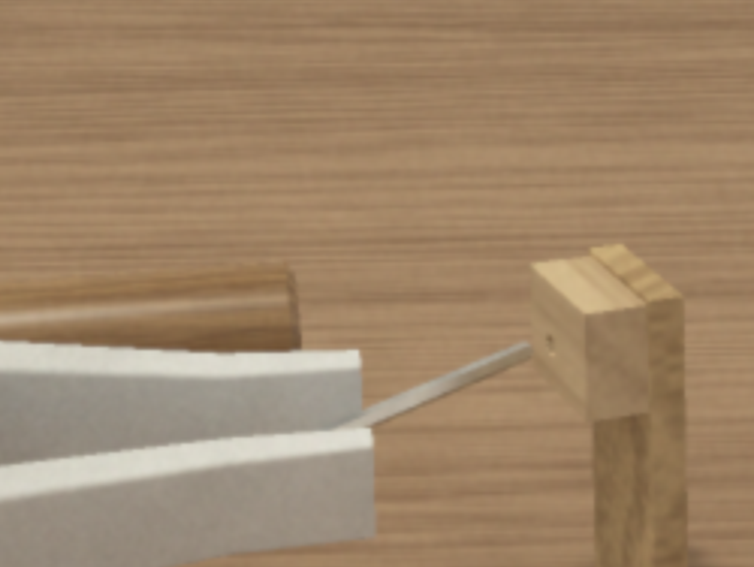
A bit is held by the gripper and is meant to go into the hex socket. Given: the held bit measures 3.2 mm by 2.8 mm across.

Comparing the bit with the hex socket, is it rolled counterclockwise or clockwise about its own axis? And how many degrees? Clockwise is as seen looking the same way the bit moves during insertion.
Unclear from this view: probably between 42 degrees clockwise and 29 degrees counterclockwise. I'd look again from closer, or from another side.
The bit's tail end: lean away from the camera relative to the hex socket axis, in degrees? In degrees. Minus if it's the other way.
-28
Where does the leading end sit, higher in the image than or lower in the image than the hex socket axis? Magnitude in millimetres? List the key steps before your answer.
Leading end at (527, 350), hex socket at (550, 345)
Gap along the axis ≈ 4.1 mm
Pushed straight in, it lands at (551, 347)
Its miss has a component of 2.0 px down in the image
Scale that way ≈ 6.14 px/mm
Offset = 2.0 / 6.14 = 0.3 mm
So: 0.3 mm lower
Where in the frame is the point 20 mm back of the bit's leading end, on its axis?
(443, 386)
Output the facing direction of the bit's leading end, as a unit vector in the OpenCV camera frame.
[0.61, -0.20, 0.76]
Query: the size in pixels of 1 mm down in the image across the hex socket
6.1
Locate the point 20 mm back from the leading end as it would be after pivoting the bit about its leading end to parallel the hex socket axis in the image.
(409, 367)
